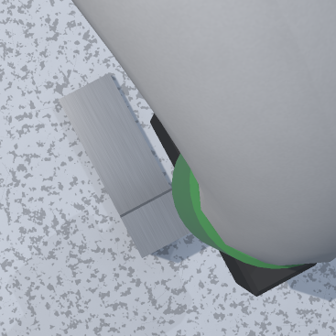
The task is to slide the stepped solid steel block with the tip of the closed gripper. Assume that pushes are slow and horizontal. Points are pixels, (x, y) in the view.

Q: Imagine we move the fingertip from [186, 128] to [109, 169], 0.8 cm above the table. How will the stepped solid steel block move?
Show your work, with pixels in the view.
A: In the view, it goes mostly left.
The center of mass is at [141, 193].
The push's line passes above the center of mass.
Pushing left, above the center of mass, turns it counterclockwise.
Answer: It slides, and turns counterclockwise by about 35° (seen from above).
